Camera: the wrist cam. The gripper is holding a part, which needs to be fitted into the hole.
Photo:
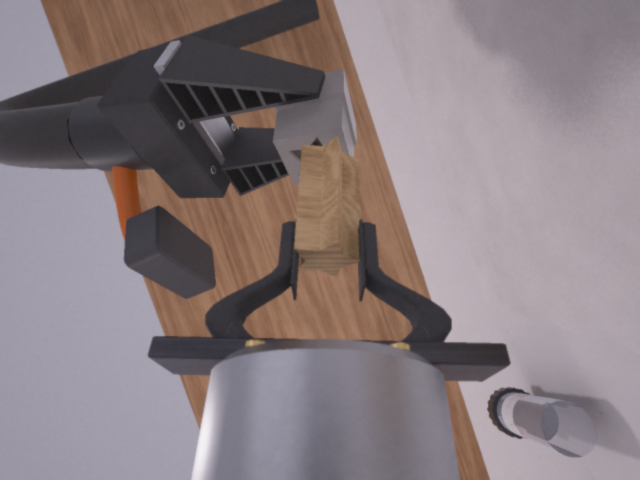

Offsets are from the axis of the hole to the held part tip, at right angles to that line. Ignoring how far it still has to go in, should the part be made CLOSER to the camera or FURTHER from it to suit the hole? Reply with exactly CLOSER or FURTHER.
FURTHER
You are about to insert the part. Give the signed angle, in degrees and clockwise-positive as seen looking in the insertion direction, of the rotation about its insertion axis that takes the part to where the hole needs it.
-14°
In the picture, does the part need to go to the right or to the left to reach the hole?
It needs to go to the left.
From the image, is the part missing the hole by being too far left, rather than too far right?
No
